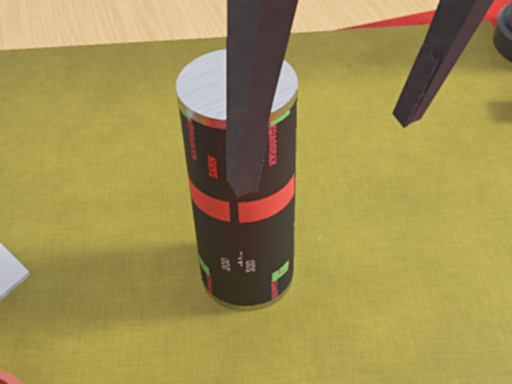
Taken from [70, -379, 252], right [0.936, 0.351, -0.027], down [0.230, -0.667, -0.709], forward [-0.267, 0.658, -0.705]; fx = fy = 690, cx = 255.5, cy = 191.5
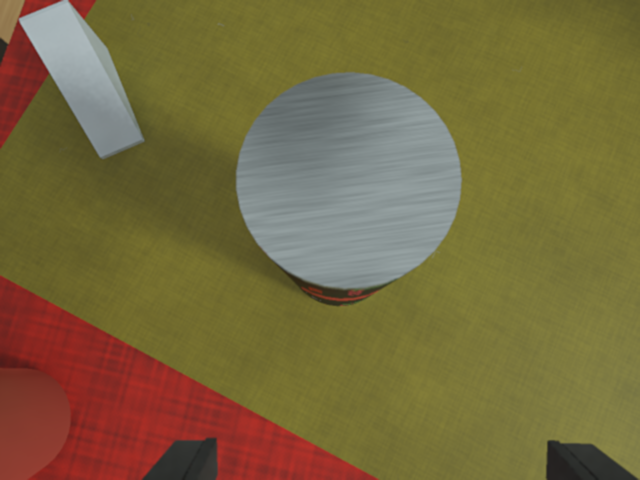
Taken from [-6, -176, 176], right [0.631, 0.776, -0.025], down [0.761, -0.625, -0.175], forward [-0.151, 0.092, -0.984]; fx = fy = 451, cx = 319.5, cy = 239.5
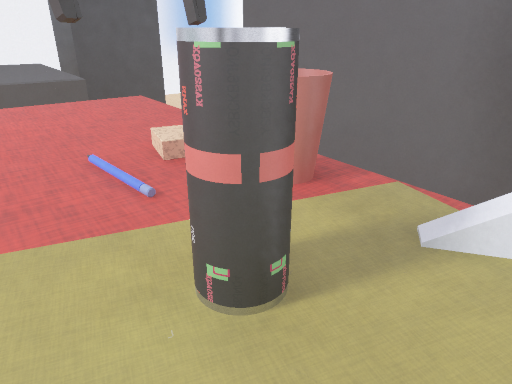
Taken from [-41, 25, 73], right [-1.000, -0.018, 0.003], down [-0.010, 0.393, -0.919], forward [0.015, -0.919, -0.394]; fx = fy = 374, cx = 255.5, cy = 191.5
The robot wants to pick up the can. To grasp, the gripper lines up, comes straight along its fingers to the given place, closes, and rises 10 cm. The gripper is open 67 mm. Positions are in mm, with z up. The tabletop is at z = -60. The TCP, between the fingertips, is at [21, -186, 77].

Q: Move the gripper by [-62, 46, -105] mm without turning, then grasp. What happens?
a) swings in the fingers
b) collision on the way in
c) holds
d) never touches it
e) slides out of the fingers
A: c

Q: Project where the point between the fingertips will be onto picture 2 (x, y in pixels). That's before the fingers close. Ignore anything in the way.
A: [345, 212]

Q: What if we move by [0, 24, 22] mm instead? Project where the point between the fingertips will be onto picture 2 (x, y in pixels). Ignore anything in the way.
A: [504, 399]

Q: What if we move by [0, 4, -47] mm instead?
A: [373, 403]
